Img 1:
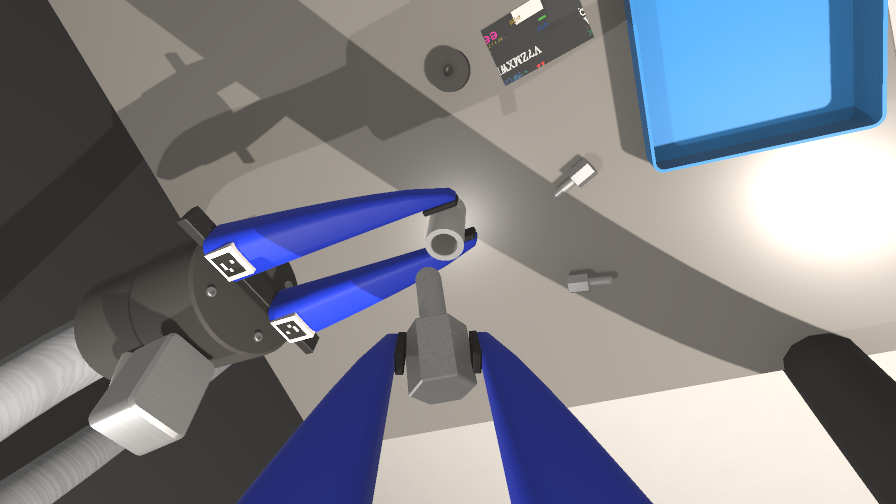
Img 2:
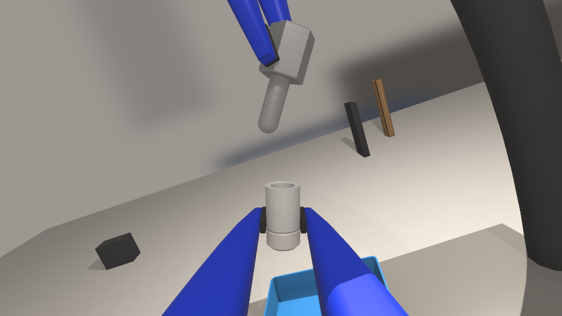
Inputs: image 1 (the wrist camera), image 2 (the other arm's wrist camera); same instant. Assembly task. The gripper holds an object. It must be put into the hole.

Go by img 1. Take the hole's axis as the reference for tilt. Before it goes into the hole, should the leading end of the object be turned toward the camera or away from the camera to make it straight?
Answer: away
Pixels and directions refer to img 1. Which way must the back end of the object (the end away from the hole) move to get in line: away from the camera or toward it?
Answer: Toward it
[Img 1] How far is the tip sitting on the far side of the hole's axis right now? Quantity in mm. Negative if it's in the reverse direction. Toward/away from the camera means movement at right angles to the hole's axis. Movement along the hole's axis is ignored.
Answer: -5.3
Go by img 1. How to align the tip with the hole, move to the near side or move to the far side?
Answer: far side
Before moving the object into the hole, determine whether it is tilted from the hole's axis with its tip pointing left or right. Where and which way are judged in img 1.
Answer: left
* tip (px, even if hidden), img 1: (427, 269)
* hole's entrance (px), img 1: (444, 245)
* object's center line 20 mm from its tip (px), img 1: (433, 317)
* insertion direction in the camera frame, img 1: [0.06, -0.59, 0.81]
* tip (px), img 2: (265, 133)
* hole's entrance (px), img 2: (282, 185)
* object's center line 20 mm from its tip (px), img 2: (277, 88)
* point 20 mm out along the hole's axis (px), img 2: (282, 141)
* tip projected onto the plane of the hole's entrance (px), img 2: (266, 186)
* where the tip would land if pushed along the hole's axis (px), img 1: (433, 232)
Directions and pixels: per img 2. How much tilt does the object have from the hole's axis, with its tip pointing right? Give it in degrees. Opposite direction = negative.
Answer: -17
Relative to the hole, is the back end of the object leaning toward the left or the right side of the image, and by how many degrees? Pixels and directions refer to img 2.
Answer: Toward the right side, 17 degrees
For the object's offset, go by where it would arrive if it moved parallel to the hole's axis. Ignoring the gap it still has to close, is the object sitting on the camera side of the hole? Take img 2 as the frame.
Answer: Yes
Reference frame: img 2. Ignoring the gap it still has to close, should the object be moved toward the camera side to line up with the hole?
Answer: No
